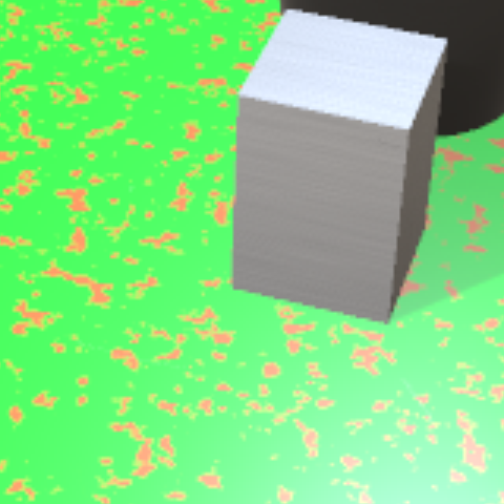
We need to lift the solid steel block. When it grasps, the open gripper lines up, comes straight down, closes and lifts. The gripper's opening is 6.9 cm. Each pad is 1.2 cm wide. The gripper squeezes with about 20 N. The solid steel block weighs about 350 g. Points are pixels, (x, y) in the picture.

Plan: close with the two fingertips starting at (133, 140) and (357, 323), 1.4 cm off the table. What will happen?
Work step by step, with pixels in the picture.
Way in: clear.
The fingers overlap it by 3.1 cm from their tips.
They meet a corner or a slope.
That's too steep for friction to hold.
Answer: It slips out as the fingers close.
